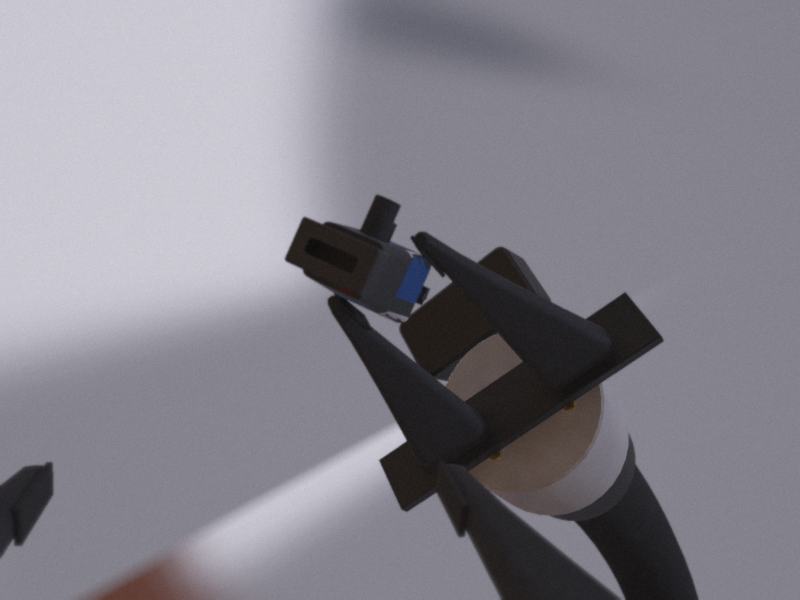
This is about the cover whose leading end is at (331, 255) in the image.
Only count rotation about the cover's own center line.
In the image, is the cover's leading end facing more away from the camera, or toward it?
toward

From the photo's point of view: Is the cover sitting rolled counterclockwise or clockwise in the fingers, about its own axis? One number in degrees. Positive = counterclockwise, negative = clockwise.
+31.0
